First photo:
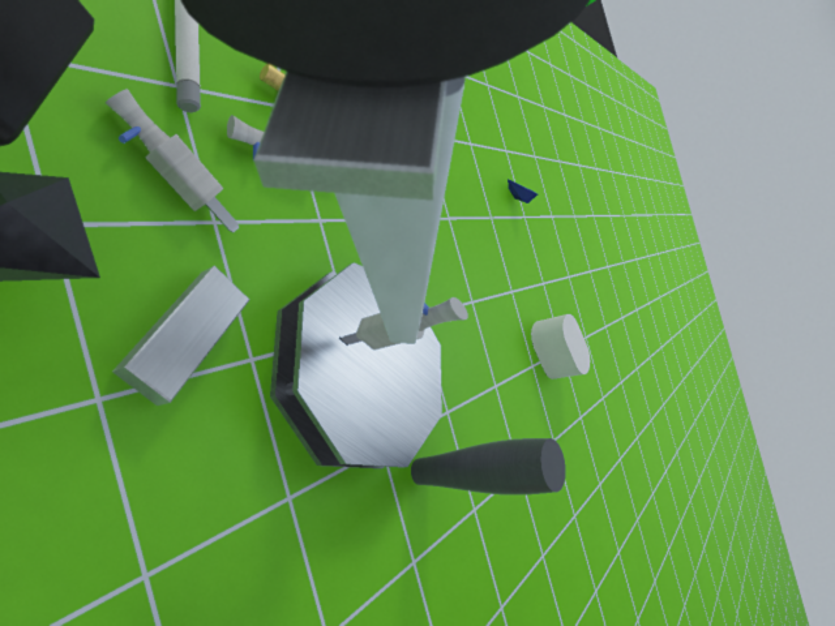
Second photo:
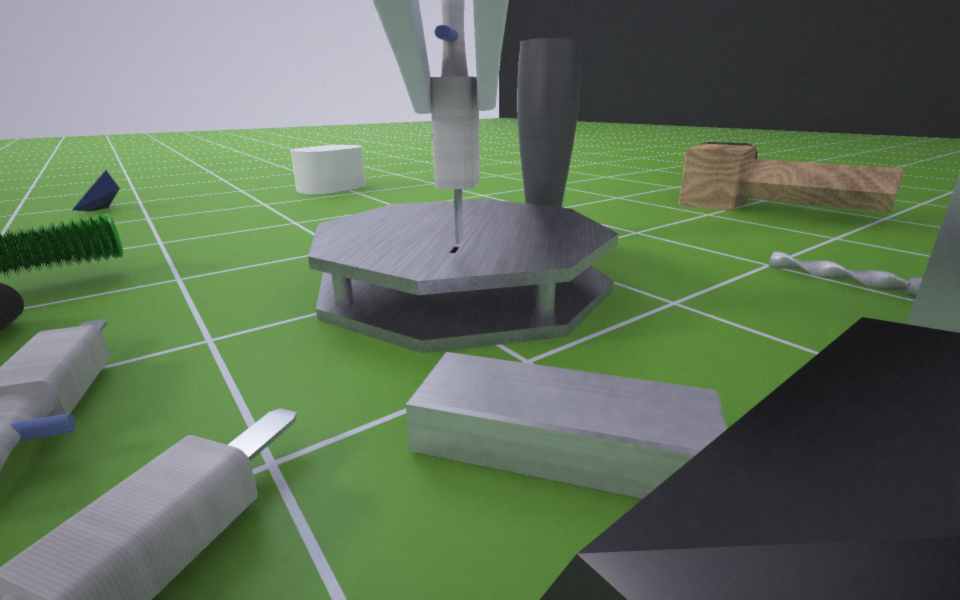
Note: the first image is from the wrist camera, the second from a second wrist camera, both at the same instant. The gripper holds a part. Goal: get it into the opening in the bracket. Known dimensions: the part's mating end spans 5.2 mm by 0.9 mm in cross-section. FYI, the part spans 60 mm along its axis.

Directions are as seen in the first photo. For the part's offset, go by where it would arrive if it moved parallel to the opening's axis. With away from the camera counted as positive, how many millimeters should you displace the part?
2 mm

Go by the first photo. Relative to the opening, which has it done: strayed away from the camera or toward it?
toward

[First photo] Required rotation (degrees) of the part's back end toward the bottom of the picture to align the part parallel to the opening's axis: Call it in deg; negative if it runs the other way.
0

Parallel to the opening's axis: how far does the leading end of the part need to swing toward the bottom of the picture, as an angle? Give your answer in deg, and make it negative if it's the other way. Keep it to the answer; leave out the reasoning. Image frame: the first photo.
0

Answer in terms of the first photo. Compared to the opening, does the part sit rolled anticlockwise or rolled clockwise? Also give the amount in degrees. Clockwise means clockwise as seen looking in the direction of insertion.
0°

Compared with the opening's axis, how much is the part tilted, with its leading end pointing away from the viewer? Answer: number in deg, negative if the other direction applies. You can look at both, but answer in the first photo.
0

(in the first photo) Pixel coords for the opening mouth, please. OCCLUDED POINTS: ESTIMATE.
(343, 341)

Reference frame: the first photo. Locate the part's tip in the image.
(343, 341)

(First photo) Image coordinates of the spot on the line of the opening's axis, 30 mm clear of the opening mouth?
(395, 326)

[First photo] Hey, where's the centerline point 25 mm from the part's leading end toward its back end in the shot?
(387, 329)

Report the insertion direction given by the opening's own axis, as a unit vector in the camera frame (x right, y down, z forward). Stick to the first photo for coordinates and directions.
[-0.76, 0.22, 0.61]

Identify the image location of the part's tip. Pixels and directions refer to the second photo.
(459, 242)

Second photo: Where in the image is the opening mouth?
(454, 249)

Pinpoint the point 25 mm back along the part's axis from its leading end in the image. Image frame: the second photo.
(456, 141)

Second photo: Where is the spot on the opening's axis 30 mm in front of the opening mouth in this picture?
(451, 131)

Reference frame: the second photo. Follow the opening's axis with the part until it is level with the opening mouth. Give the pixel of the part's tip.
(459, 251)

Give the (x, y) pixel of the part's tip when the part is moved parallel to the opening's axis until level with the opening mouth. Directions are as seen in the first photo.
(339, 342)
